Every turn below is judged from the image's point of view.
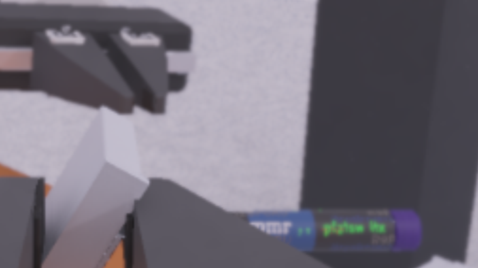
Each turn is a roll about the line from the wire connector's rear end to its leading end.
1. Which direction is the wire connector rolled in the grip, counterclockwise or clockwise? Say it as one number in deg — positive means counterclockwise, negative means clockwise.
-29

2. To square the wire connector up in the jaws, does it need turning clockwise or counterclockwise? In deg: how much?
Counterclockwise, 29 degrees
